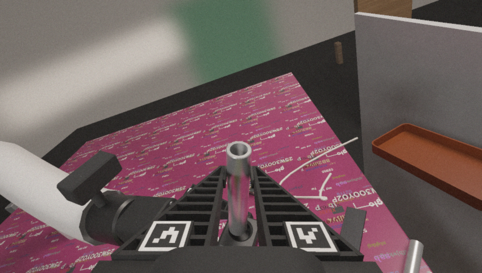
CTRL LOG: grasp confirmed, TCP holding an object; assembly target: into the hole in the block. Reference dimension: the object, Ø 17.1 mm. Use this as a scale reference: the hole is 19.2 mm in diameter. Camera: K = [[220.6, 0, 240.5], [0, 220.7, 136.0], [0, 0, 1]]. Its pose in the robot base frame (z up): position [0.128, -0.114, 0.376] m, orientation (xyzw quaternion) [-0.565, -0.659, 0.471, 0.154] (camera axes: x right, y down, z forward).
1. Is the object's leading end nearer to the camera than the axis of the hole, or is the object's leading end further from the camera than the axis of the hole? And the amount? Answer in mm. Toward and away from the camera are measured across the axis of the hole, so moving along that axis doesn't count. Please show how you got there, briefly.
Tip at (237, 227), hole at (240, 229)
Gap along the axis ≈ 0.1 mm
Pushed straight in, it lands at (237, 227)
Its miss has a component of 2.4 px further from the camera
Scale that way ≈ 1.01 px/mm
Offset = 2.4 / 1.01 = 2.4 mm
=> 2.4 mm further
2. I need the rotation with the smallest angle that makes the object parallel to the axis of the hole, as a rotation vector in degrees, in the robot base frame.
[0, 0, 0]
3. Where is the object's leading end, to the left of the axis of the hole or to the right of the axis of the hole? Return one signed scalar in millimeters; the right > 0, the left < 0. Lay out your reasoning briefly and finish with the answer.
Tip at (237, 227), hole at (240, 229)
Gap along the axis ≈ 0.1 mm
Pushed straight in, it lands at (237, 227)
Its miss has a component of 2.9 px to the left
Scale that way ≈ 1.06 px/mm
Offset = 2.9 / 1.06 = 2.7 mm
=> -2.7
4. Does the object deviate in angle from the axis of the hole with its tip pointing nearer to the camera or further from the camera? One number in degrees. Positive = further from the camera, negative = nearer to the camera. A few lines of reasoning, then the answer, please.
If it were straight, the object would be seen about 28° from end-on
It's seen about 28° from end-on
Its back end leans 28 - 28 = 0°
=> 0
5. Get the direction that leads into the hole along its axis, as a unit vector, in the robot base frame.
[0.00, -0.36, -0.93]
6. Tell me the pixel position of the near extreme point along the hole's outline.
(240, 239)
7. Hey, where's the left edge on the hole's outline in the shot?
(230, 229)
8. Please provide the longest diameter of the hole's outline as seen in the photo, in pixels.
20
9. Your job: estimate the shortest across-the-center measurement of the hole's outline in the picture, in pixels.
19
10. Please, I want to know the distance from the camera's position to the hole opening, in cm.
22.5 cm
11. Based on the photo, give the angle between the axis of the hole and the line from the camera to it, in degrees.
28
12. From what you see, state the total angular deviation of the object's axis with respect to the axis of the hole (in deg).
0
